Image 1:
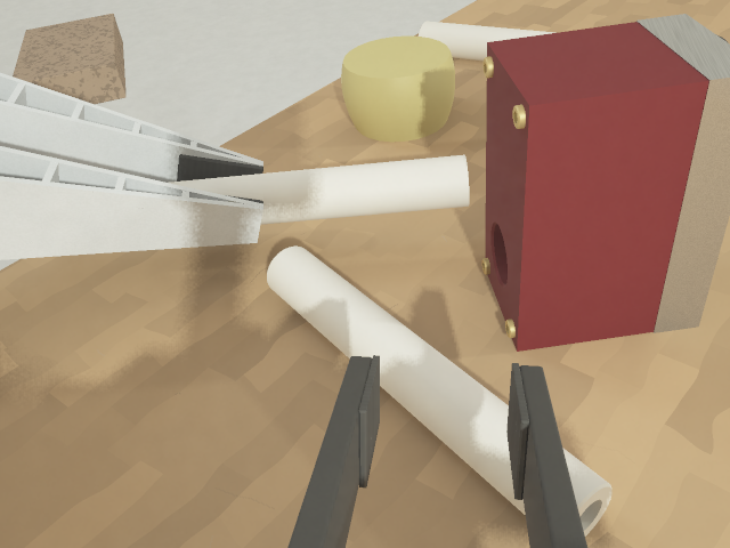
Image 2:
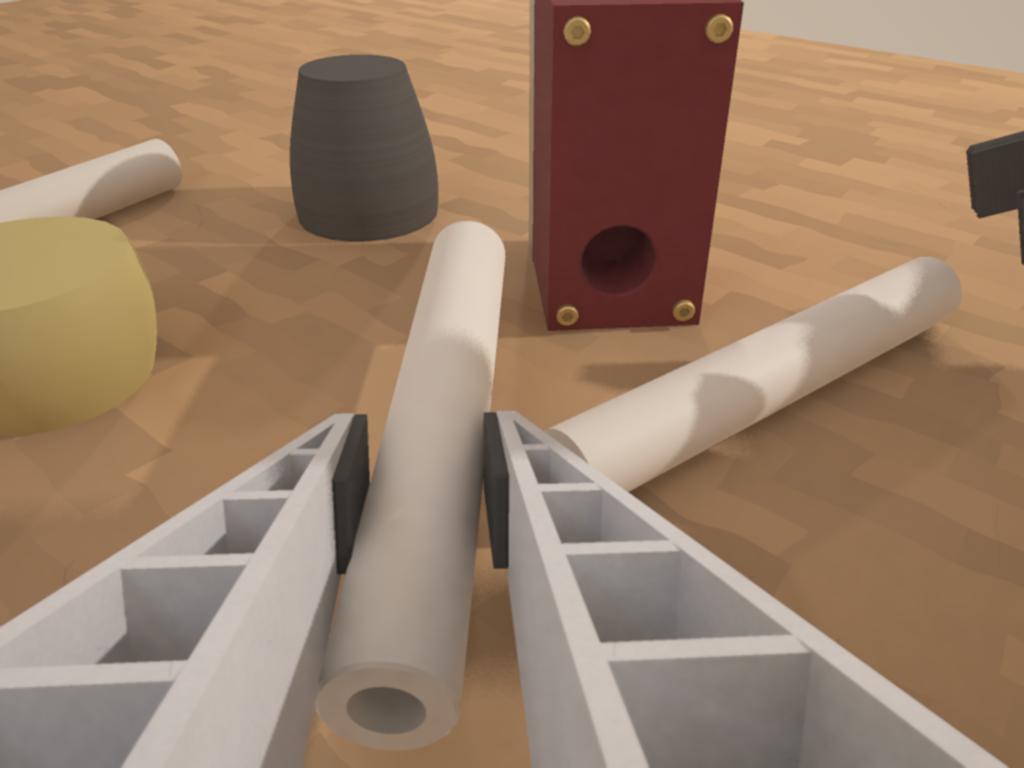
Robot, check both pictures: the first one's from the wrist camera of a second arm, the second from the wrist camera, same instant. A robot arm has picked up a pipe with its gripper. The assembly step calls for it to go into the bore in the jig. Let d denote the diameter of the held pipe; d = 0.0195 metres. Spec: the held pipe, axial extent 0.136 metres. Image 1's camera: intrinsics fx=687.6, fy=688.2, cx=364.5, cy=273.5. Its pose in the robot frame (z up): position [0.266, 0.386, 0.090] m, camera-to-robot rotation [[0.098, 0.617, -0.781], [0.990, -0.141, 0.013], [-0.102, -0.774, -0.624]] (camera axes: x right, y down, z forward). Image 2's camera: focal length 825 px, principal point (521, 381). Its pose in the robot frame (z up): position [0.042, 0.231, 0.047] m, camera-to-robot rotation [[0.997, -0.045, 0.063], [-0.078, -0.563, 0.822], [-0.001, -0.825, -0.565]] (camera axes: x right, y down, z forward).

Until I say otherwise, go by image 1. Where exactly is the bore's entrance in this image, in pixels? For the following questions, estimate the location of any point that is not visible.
(499, 254)
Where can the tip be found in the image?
(466, 180)
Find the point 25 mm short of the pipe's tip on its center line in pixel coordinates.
(400, 186)
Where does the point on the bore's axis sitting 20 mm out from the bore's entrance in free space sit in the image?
(440, 263)
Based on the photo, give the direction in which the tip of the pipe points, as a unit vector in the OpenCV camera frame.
[0.99, -0.08, -0.07]
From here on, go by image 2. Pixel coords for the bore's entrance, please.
(618, 261)
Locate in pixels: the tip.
(468, 254)
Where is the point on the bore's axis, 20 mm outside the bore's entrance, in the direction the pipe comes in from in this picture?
(632, 296)
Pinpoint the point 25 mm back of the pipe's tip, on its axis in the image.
(460, 300)
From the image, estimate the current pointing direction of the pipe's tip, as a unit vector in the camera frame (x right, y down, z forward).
[0.03, -0.57, 0.82]
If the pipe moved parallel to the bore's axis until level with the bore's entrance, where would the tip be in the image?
(468, 251)
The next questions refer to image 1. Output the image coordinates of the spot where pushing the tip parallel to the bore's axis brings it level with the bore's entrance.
(472, 179)
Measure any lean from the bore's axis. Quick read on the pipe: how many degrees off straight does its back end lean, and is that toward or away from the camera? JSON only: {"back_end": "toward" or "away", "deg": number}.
{"back_end": "away", "deg": 5}
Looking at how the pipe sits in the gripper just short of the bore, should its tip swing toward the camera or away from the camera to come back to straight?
Its tip should swing 5° away from the camera.
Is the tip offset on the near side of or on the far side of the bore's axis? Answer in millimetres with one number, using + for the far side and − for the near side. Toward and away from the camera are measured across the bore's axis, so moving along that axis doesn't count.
+31.0
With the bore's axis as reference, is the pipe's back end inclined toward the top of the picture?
Yes
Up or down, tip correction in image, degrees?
Up 3°
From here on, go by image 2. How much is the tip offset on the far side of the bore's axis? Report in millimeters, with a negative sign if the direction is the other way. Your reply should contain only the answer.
-13.7
